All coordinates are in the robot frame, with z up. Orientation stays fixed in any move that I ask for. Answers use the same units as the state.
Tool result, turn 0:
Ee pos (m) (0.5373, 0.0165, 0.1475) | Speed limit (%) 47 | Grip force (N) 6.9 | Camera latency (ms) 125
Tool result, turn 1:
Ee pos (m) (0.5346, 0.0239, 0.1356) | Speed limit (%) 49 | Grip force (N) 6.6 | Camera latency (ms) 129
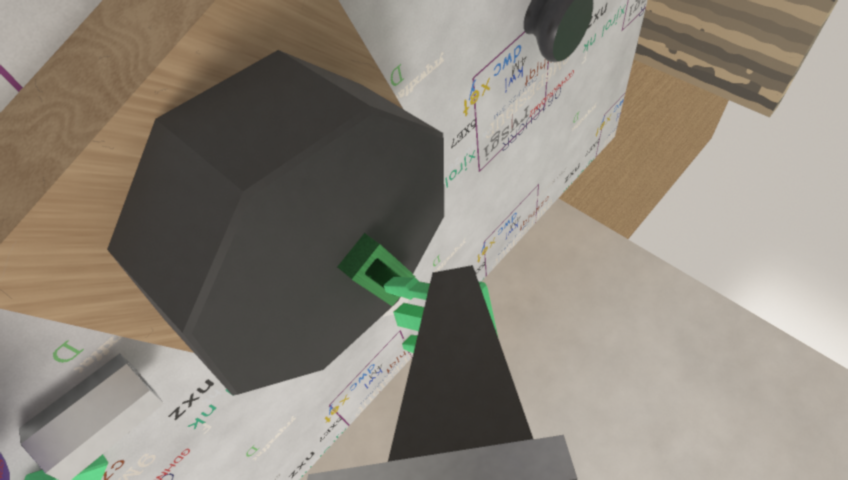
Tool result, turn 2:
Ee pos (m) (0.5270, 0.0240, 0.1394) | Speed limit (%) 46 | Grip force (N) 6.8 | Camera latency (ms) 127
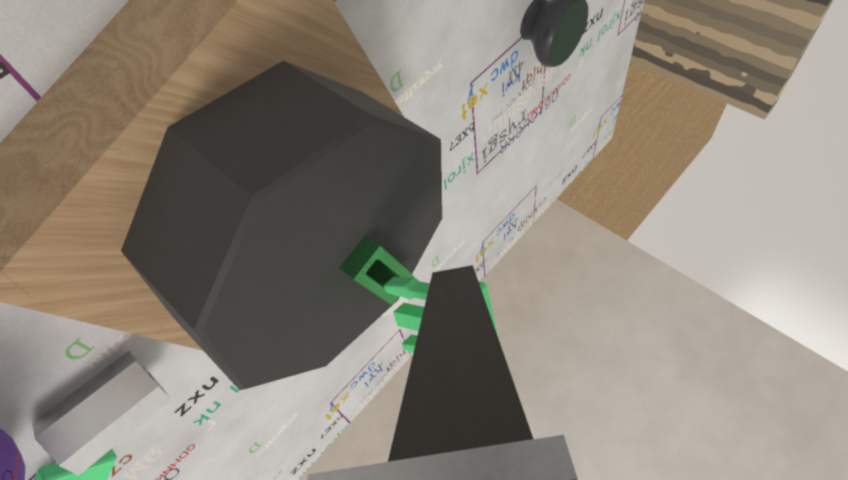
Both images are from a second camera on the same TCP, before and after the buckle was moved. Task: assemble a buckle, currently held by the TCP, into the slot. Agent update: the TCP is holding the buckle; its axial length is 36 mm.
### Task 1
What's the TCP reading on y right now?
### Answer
0.0240

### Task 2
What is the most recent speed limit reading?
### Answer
46%

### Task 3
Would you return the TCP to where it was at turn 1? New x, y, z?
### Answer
(0.5346, 0.0239, 0.1356)

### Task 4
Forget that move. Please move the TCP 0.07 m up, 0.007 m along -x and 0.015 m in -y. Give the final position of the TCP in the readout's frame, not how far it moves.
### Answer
(0.5200, 0.0090, 0.2094)
